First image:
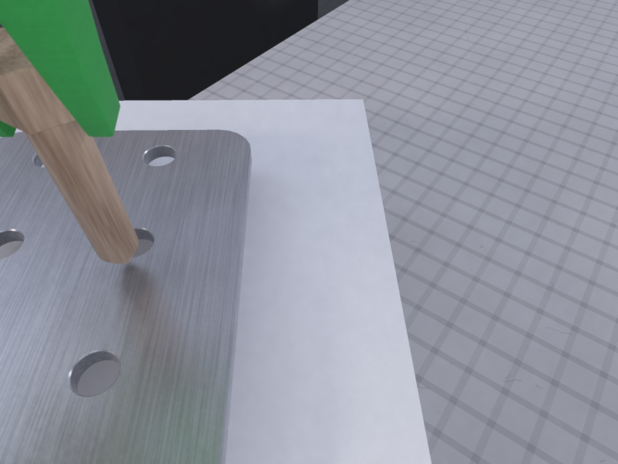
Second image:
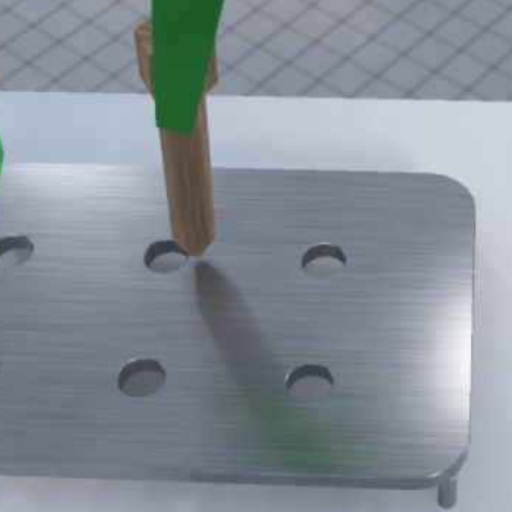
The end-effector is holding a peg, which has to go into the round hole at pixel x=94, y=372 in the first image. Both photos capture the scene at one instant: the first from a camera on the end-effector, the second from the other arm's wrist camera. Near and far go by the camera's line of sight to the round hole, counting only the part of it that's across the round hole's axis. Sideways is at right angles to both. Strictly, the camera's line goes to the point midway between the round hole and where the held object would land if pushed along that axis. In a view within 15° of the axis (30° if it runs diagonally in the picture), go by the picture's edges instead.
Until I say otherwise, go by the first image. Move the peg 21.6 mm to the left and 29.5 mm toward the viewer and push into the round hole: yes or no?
No. Swing the peg's tail end 6 degrees away from the viewer, pivoting on its lower end. Then make that move, and slide it straight in.
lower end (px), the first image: (124, 258)
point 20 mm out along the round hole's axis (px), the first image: (65, 334)
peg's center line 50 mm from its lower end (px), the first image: (62, 139)
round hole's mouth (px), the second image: (323, 259)
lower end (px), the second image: (195, 251)
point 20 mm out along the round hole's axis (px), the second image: (317, 210)
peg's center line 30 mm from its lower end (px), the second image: (187, 172)
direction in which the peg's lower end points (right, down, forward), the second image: [-0.08, 0.54, 0.84]
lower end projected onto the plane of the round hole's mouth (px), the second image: (196, 257)
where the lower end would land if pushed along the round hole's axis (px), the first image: (126, 263)
